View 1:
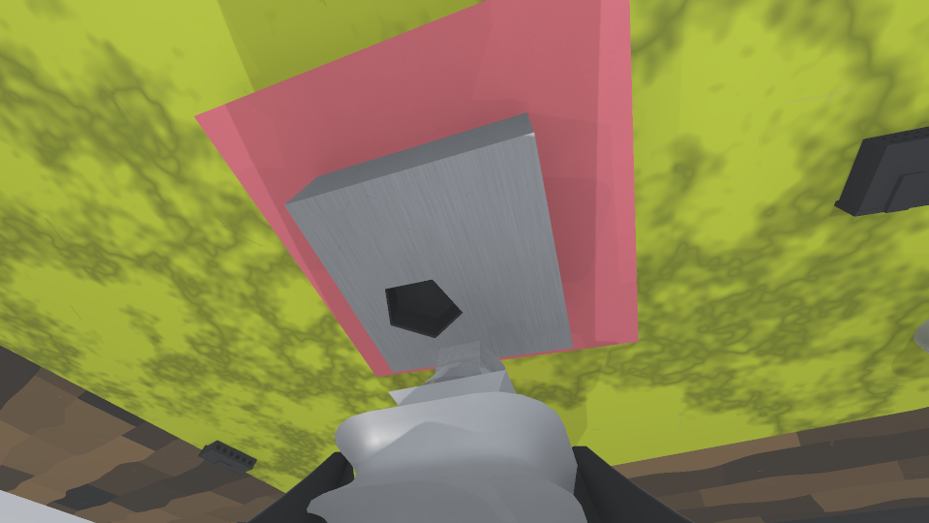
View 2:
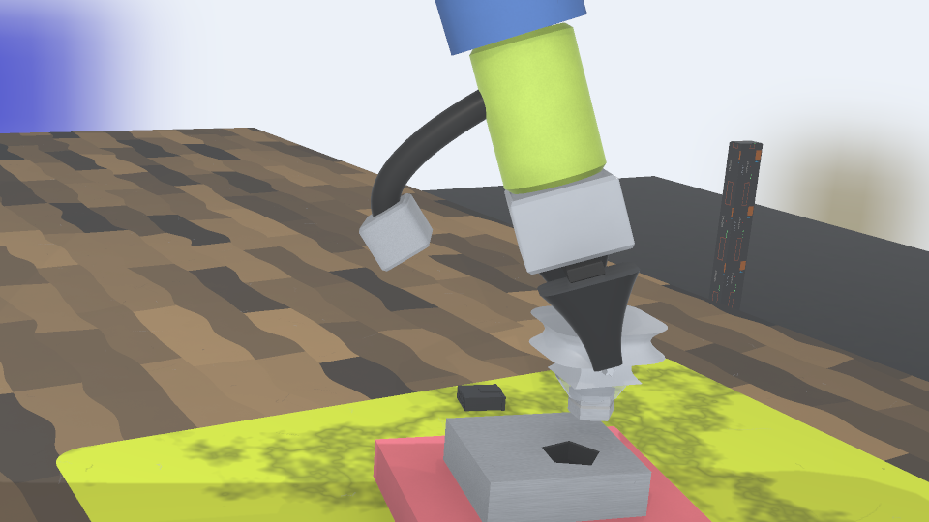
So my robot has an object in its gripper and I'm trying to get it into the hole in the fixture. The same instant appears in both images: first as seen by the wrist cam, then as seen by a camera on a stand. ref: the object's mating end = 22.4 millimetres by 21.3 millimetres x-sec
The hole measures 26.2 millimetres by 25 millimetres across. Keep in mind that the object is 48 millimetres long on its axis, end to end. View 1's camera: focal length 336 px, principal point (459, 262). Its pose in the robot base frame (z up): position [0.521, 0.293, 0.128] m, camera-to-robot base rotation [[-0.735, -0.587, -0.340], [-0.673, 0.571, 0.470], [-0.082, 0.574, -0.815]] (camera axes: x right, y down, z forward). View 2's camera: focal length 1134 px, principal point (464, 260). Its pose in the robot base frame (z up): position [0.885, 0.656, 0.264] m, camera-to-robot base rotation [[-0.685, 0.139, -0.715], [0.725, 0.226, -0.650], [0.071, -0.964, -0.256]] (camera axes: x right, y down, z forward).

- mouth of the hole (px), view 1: (421, 310)
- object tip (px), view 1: (469, 363)
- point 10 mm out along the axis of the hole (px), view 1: (415, 331)
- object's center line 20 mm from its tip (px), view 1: (466, 420)
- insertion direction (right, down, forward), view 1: [0.08, -0.57, 0.81]
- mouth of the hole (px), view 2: (571, 453)
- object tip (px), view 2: (591, 413)
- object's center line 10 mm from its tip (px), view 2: (592, 394)
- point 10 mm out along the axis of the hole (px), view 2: (573, 433)
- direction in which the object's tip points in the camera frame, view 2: [-0.04, 0.97, 0.23]
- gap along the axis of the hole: 0.0134 m
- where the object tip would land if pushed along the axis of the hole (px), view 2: (588, 439)
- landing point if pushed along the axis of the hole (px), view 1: (471, 332)
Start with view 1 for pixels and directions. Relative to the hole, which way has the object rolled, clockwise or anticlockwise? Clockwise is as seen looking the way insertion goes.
anticlockwise
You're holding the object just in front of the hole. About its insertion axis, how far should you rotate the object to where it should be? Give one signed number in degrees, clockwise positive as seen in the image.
+2°
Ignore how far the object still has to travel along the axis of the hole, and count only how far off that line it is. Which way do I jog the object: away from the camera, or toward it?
toward
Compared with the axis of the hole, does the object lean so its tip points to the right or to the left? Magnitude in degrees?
1° left
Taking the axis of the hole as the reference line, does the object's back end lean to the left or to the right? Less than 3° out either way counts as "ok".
ok
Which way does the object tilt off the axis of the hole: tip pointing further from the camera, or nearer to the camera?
further
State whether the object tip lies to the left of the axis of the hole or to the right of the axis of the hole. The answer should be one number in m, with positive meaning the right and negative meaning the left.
0.0188
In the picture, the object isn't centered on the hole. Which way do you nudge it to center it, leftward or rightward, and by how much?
Leftward, 18.8 mm
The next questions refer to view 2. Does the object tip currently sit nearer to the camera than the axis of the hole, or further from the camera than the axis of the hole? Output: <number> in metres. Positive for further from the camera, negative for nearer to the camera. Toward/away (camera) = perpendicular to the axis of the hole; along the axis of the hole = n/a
0.0187
